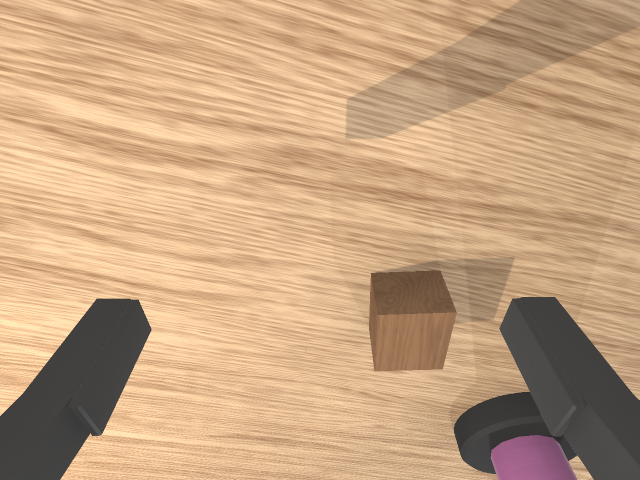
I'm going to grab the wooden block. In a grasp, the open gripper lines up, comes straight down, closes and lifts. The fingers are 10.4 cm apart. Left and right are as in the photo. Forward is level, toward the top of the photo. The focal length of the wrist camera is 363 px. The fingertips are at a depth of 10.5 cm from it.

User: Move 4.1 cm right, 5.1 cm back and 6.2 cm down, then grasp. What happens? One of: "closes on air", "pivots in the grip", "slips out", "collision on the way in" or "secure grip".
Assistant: secure grip
